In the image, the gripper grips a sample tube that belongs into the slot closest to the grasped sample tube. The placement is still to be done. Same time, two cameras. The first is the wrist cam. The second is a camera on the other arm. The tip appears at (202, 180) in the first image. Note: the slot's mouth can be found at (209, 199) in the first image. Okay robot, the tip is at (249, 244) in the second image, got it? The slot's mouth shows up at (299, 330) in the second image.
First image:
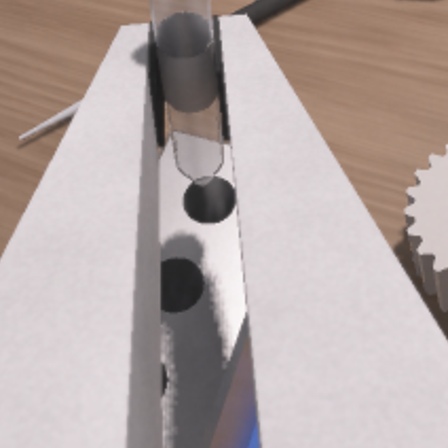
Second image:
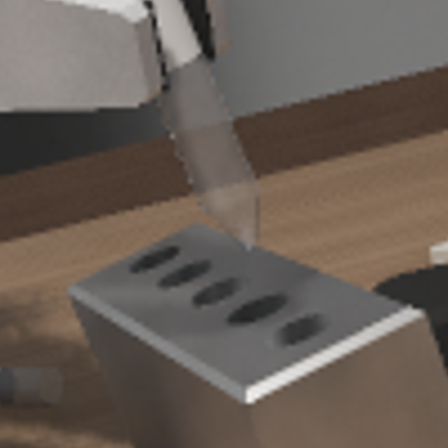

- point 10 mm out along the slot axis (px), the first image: (205, 174)
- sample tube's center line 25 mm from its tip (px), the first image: (193, 109)
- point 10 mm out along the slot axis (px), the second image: (278, 274)
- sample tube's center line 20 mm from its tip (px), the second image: (201, 129)
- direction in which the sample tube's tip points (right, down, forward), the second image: [0.41, 0.82, 0.39]
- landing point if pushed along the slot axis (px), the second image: (282, 329)
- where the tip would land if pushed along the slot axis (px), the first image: (209, 219)
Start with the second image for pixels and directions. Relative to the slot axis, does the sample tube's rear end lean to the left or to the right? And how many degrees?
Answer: 2° left
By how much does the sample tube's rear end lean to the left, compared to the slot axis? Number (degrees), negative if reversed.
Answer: +2
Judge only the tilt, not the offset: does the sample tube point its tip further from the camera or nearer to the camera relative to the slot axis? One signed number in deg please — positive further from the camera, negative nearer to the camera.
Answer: -1
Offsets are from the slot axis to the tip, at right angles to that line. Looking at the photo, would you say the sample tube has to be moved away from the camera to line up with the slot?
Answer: No
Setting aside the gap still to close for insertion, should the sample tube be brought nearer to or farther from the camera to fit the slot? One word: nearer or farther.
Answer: nearer
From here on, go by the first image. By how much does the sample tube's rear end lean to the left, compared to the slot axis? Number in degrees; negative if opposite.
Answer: -1
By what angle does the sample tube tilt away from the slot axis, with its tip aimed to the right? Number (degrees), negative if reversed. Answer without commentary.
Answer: -1
